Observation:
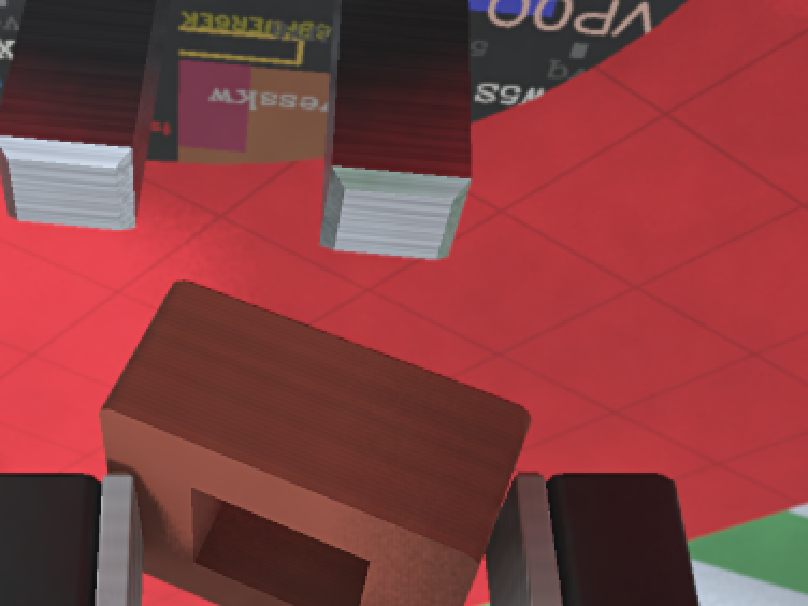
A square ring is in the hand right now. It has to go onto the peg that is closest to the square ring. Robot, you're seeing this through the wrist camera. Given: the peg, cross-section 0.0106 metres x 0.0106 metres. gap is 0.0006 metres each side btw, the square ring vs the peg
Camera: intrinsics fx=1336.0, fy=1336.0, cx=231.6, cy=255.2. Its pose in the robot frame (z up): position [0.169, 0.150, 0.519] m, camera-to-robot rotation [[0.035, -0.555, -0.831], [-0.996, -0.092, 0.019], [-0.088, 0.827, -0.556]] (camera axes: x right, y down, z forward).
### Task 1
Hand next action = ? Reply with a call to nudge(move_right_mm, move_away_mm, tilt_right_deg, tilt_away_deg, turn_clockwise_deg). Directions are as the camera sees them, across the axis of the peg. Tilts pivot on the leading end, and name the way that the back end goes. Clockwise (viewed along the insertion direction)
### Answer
nudge(3.6, 3.7, 19, 3, 2)
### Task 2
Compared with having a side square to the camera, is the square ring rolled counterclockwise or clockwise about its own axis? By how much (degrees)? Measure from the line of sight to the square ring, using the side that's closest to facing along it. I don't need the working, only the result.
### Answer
8° counterclockwise
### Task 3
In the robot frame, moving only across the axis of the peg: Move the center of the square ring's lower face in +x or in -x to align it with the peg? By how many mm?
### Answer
3.3 mm -x
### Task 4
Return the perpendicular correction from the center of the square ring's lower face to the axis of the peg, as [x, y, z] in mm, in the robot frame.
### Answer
[-3.3, -3.9, 0.0]
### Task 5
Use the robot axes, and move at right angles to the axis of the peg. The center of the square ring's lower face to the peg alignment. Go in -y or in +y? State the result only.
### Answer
-y
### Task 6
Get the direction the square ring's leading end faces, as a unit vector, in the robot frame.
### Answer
[-0.02, -0.33, -0.95]
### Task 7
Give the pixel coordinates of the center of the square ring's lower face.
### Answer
[335, 430]
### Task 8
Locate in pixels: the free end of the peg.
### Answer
[391, 225]
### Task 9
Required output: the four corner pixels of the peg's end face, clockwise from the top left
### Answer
[344, 189], [453, 199], [435, 259], [334, 249]
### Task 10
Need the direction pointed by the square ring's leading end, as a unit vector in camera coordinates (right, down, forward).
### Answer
[0.41, -0.74, 0.53]
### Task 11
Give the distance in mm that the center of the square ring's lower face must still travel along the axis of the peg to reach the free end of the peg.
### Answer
20.0 mm
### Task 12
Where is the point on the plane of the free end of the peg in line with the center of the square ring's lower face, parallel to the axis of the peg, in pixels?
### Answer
[346, 196]
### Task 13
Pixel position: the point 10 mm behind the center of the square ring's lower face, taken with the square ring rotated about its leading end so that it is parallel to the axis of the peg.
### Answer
[328, 570]
